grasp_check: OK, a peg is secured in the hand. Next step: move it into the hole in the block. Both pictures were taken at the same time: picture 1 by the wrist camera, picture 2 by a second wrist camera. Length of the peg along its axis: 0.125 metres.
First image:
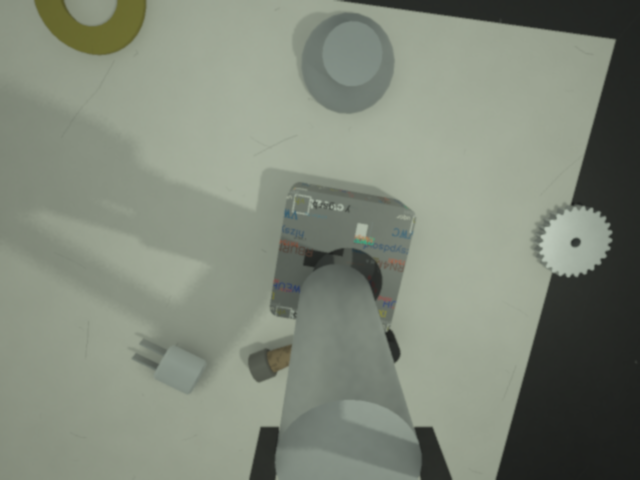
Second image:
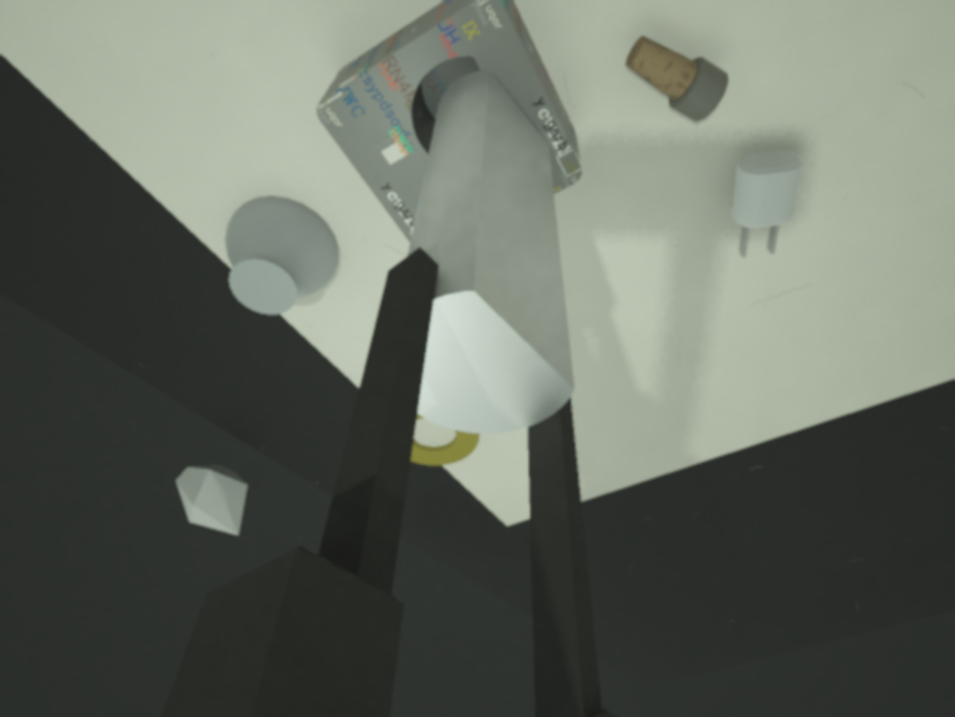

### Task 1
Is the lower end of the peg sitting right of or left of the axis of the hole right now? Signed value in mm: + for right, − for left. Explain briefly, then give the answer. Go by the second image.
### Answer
Tip at (493, 130), hole at (468, 117)
Gap along the axis ≈ 8.9 mm
Pushed straight in, it lands at (494, 120)
Its miss has a component of 26.0 px right
Scale that way ≈ 2.71 px/mm
Offset = 26.0 / 2.71 = 9.6 mm
Answer: +9.6
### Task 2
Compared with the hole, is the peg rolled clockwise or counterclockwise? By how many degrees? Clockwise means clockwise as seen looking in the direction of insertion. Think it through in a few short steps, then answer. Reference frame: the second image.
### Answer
Across its tip, its midline runs from (459, 157) to (530, 100)
Matched to the hole, that would run from (455, 151) to (534, 107)
So it's rolled about 10° counterclockwise
Answer: Counterclockwise, 10°
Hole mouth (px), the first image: (346, 282)
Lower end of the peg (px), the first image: (335, 298)
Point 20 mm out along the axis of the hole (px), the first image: (349, 294)
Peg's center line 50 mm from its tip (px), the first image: (339, 340)
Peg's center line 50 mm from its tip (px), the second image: (490, 198)
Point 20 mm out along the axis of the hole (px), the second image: (465, 140)
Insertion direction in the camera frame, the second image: [0.04, -0.68, 0.73]
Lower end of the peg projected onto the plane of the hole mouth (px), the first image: (335, 293)
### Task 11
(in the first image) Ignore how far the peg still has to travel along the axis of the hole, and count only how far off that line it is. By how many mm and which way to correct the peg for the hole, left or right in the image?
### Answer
7.7 mm right
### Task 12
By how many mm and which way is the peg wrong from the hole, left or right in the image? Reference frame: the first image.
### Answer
7.7 mm left
